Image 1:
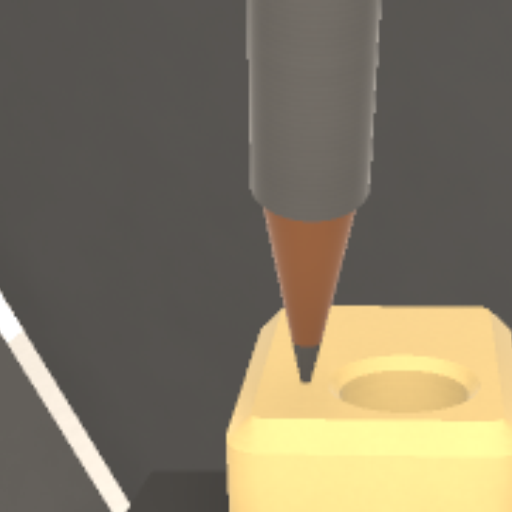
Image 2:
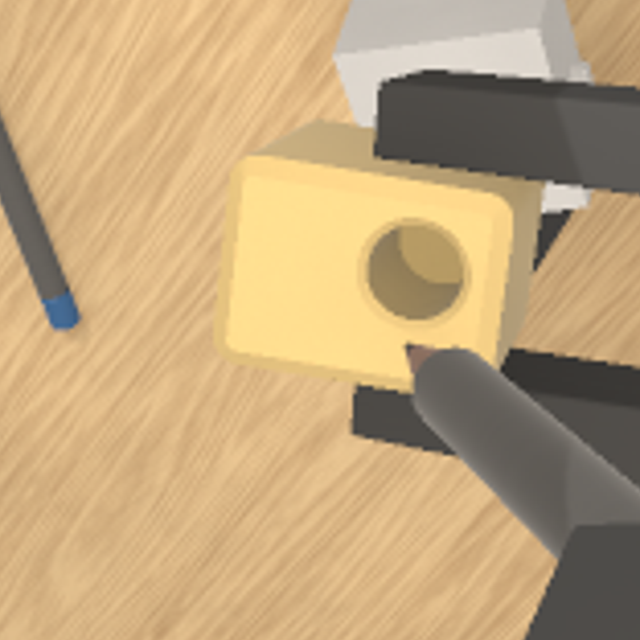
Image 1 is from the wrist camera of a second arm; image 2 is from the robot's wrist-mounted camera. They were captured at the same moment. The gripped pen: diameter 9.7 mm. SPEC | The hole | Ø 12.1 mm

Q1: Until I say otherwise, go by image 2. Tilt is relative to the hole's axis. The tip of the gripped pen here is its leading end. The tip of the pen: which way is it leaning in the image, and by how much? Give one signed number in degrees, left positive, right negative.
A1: 23°
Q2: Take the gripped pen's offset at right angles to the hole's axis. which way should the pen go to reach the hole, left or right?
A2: right
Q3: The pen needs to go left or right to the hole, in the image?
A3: Right
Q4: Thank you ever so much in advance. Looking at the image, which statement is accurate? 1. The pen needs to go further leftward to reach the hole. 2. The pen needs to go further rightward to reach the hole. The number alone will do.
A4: 2
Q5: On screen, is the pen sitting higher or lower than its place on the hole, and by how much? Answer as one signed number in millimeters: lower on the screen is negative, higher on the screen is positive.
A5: -9.1 mm
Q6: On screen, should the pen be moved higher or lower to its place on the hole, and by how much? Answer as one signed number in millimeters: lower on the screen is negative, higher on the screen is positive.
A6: +9.1 mm
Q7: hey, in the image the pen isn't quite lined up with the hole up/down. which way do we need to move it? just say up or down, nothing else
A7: up
